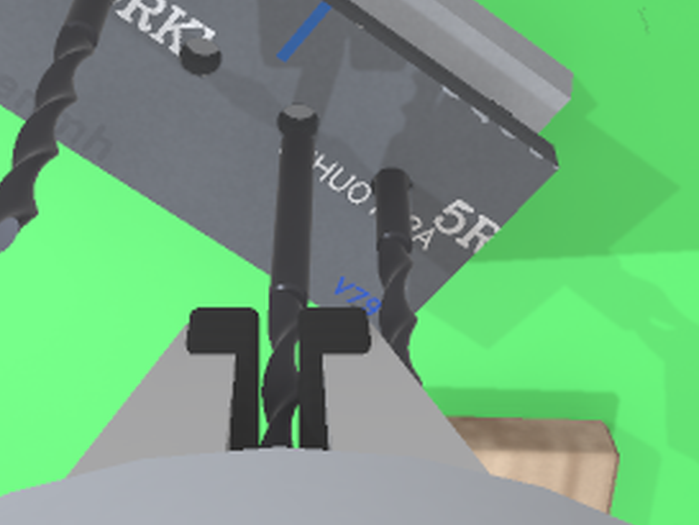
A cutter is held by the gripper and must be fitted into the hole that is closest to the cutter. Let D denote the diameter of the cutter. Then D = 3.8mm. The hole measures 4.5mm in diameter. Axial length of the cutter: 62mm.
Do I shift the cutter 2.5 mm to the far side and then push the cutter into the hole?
Not yet. That move goes the wrong way. Tilt the cutter's back end 2° to the near side, pivoting on its leading end. Shift the cutter 2.5 mm to the near side. Then guide it straight in.
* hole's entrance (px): [298, 123]
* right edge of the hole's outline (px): [318, 124]
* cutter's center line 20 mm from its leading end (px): [291, 250]
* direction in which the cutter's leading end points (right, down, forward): [0.01, -0.50, 0.87]

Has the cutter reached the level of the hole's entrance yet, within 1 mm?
yes
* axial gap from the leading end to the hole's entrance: 0.2 mm
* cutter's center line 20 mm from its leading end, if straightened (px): [291, 244]
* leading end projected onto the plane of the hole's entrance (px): [297, 142]
